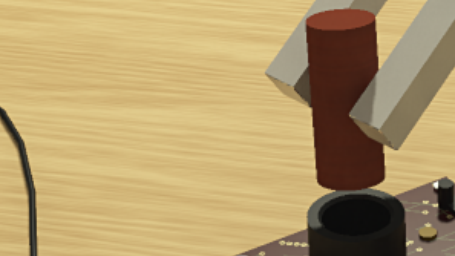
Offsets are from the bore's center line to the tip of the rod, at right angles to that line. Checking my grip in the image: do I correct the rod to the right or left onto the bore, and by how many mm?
Right, 1 mm
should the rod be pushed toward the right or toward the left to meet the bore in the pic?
toward the right
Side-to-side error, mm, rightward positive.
-1 mm
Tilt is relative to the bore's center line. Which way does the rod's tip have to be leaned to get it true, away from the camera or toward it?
Away
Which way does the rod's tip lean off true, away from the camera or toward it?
Toward
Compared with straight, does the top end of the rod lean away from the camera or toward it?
away
